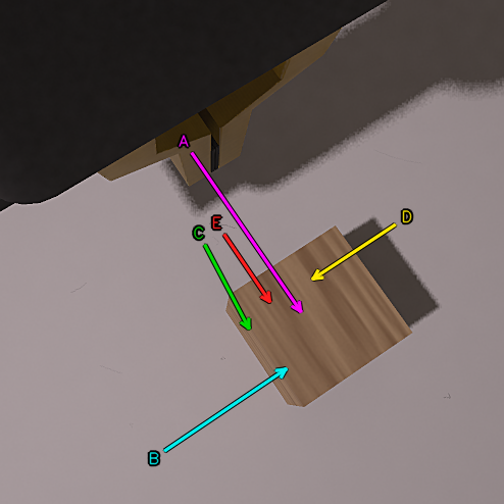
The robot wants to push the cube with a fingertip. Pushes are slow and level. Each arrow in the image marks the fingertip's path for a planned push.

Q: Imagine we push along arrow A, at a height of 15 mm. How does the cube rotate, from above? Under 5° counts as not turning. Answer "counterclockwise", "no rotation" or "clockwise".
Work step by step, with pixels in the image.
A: The push goes from [192, 153] to [300, 311].
In the image, it goes mostly down.
The center of mass is at [309, 320].
The push's line passes through the center of mass.
Pushing down, through the center of mass, slides it with almost no turn.
Answer: no rotation
